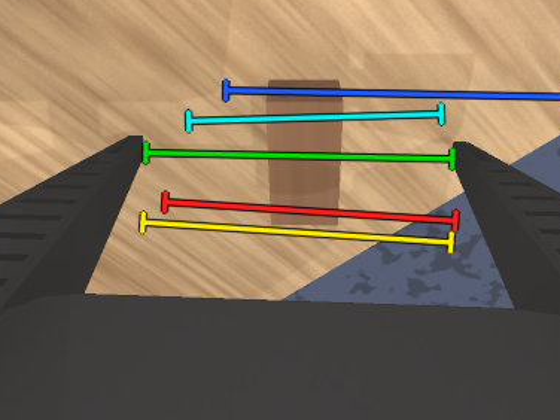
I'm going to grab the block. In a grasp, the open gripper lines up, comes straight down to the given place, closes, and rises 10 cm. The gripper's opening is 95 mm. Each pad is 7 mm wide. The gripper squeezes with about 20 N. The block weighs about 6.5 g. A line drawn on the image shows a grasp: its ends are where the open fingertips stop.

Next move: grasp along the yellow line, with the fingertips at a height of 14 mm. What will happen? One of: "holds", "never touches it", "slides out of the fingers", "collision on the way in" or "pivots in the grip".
never touches it
